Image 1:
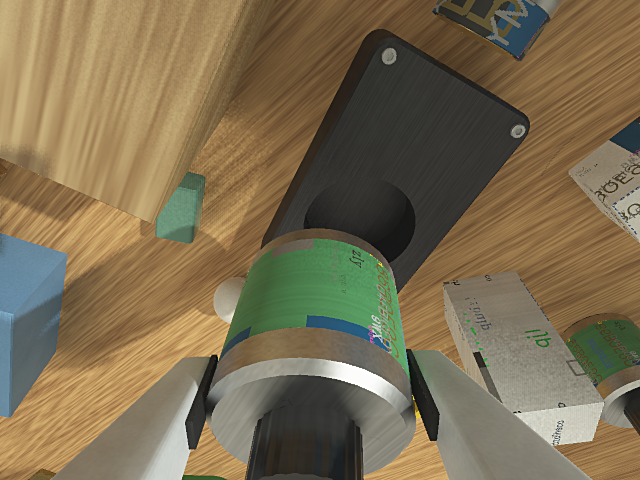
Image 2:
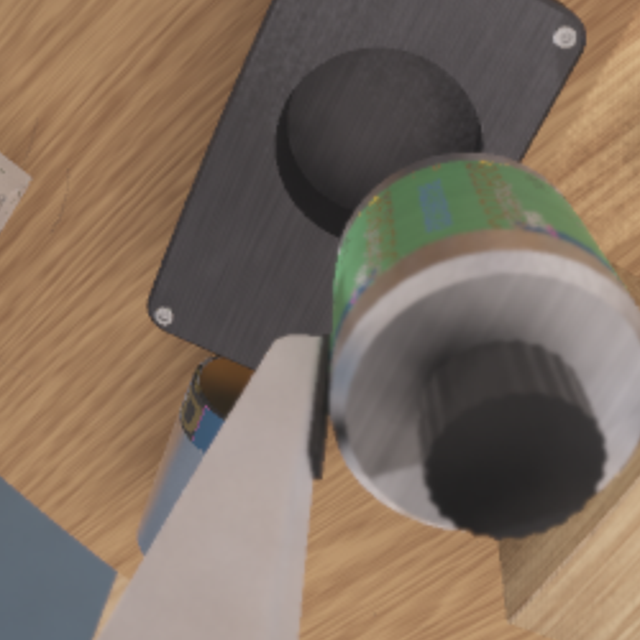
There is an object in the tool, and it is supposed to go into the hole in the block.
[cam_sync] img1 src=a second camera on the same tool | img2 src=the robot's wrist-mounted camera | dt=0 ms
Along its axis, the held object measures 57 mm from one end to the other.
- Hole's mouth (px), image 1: [359, 228]
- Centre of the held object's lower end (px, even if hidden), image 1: [320, 285]
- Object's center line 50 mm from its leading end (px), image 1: [306, 460]
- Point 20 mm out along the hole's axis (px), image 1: [364, 258]
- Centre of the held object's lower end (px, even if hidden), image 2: [462, 269]
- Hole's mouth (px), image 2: [378, 150]
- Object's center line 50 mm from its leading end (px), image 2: [507, 435]
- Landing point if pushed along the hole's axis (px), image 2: [453, 184]
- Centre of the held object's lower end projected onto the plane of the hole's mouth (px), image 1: [319, 211]
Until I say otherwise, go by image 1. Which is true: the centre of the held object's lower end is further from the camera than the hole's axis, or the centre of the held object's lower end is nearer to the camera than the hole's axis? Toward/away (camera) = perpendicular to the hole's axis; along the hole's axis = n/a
Nearer
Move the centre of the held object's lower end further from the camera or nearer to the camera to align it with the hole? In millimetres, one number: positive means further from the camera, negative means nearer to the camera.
10
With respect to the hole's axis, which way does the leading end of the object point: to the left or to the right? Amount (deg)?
Right, 4 degrees
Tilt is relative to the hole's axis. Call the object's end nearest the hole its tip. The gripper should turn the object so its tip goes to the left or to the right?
So the tip goes to the left.
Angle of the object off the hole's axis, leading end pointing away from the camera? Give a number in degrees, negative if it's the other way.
0
